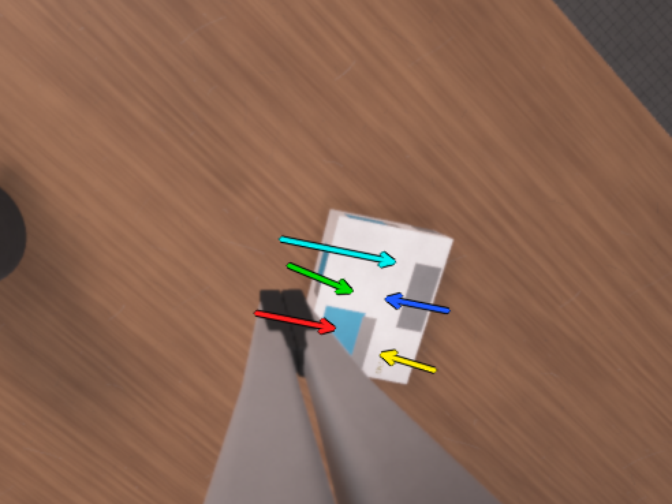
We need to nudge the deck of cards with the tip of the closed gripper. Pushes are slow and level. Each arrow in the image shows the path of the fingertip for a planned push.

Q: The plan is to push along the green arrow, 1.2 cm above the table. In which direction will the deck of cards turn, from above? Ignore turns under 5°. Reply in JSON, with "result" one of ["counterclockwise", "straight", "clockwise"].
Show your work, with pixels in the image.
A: The push goes from (289, 265) to (349, 290).
In the image, it goes mostly right.
The center of mass is at (368, 296).
The push's line passes through the center of mass.
Pushing right, through the center of mass, slides it with almost no turn.
Answer: {"result": "straight"}
